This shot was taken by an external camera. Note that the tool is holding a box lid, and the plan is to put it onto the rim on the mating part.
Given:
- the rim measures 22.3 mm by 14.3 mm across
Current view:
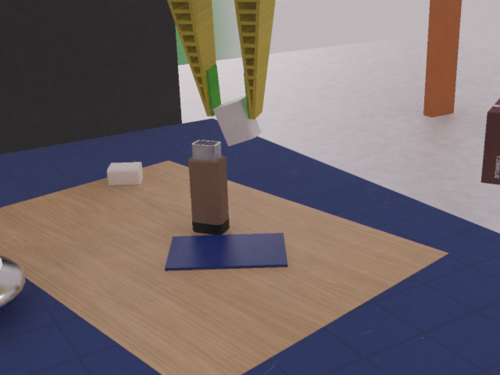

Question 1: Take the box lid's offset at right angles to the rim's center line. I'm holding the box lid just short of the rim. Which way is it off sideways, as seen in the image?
Right.
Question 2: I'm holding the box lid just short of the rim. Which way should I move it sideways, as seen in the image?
Left.
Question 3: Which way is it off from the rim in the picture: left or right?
Right
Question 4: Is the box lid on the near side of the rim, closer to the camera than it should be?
Yes
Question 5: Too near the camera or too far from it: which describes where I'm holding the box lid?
Too near the camera.
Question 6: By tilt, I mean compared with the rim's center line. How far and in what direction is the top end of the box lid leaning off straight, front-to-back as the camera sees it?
6° away from the camera
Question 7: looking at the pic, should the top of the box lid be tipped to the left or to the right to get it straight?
right
